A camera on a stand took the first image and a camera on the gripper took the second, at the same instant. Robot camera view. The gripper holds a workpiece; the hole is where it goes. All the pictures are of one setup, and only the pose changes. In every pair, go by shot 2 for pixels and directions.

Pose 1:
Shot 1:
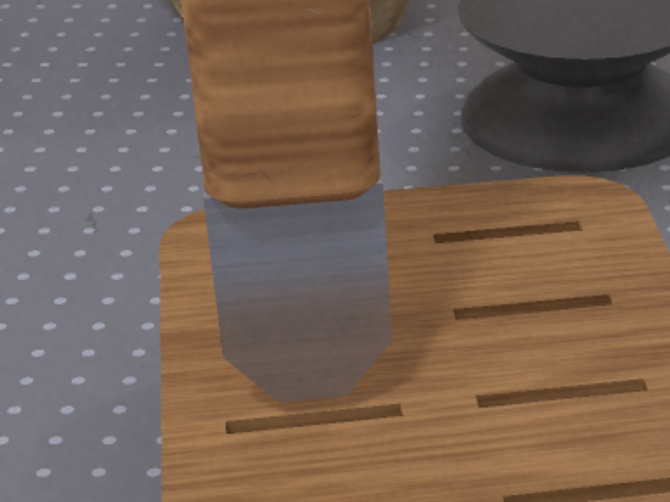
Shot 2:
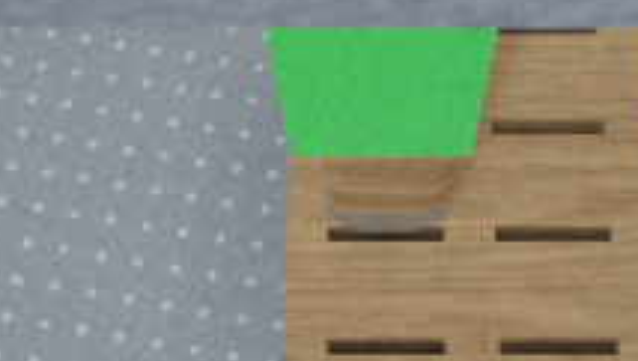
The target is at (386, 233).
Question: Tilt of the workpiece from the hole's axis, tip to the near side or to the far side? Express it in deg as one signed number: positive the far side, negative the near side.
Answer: 0

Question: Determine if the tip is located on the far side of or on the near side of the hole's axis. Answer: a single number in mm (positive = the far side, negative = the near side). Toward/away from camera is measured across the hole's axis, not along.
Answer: 0.0
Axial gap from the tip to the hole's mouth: 3.4 mm

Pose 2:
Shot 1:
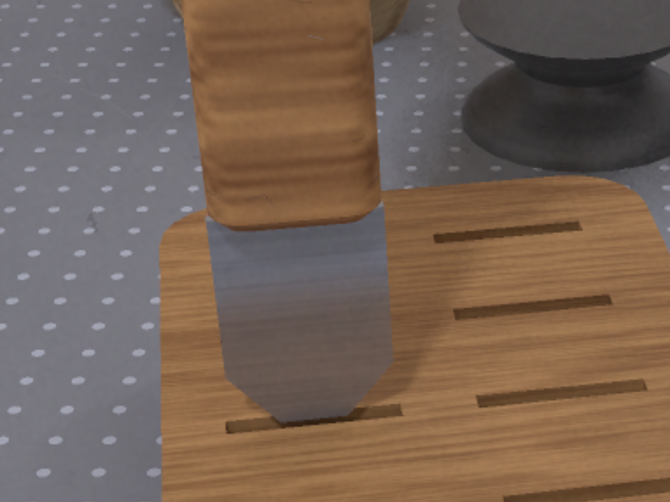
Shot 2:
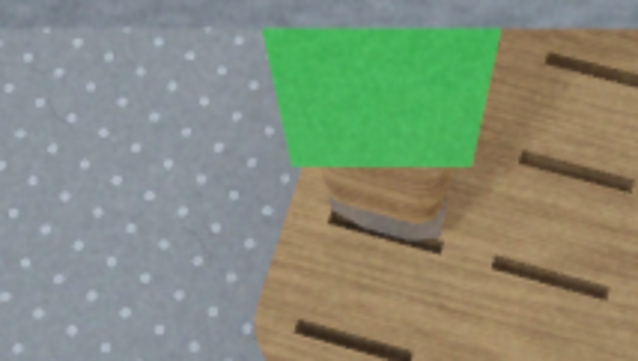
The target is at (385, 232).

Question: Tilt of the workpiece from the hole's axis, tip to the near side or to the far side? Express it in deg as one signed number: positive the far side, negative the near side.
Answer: 0

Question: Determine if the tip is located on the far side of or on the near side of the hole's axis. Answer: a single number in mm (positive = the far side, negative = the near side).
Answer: 0.0
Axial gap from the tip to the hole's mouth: 0.2 mm

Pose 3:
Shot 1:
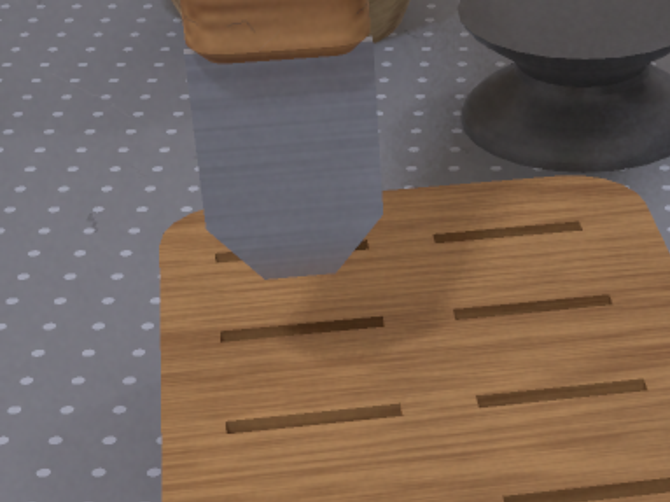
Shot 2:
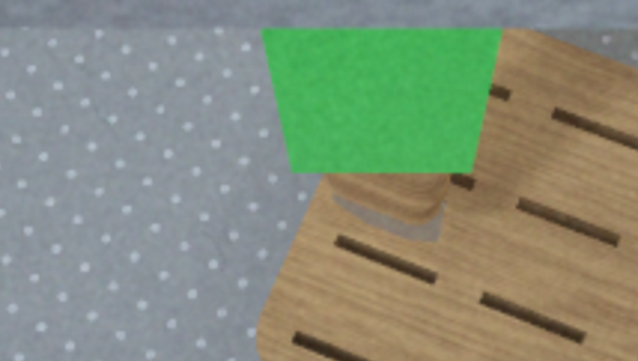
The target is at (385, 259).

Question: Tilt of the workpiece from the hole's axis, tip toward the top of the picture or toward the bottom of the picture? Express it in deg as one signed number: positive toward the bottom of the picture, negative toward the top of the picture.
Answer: 0

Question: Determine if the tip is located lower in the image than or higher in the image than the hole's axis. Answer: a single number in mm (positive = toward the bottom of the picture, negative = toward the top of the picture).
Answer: -0.5
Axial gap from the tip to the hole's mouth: 21.7 mm

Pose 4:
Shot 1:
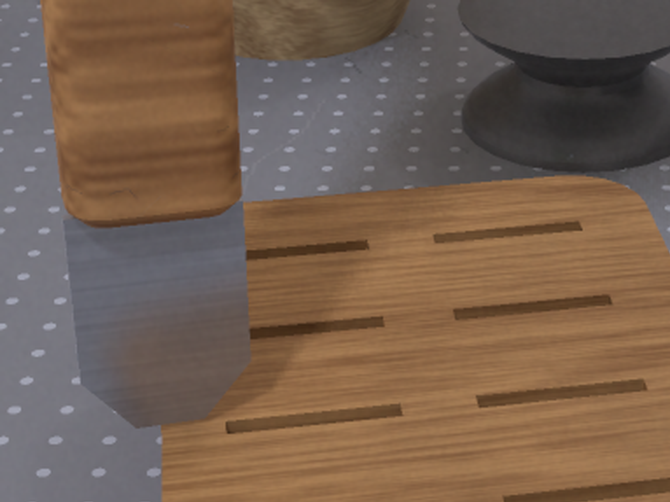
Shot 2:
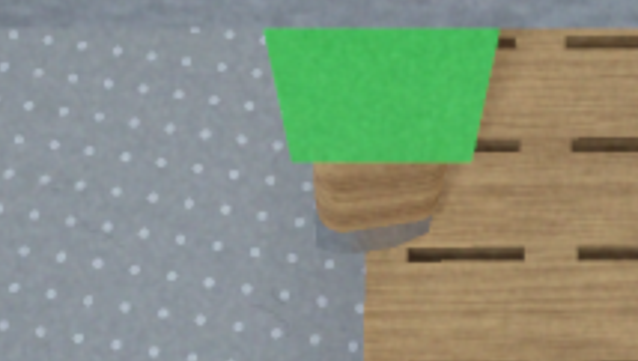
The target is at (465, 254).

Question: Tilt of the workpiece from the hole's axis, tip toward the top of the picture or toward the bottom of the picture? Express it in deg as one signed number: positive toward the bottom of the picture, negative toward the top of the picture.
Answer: 3

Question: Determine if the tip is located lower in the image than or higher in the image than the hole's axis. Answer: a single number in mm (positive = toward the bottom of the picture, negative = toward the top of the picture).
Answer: -0.8
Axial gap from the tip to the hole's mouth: 1.3 mm

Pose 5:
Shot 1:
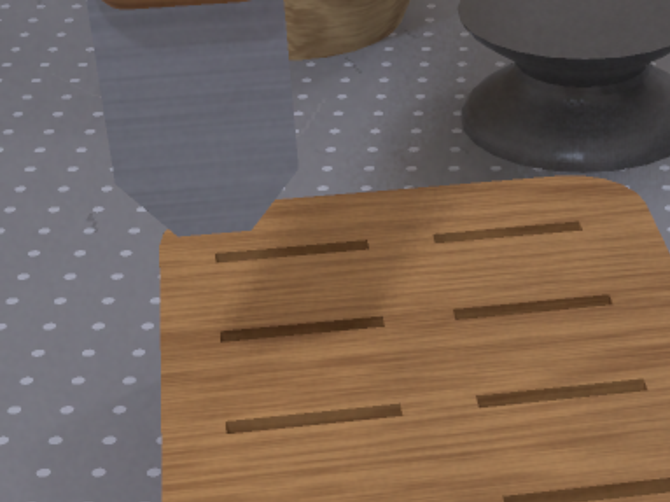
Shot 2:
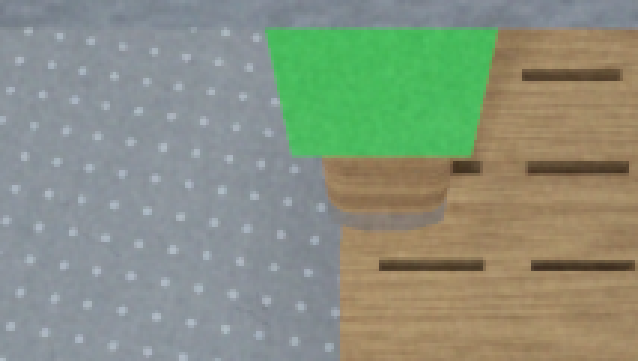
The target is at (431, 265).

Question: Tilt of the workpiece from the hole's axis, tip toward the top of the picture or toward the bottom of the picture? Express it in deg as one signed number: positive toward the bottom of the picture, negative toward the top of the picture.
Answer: 0

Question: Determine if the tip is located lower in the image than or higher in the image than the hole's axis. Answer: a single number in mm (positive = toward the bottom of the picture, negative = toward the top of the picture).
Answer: -0.1
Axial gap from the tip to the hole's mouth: 29.1 mm
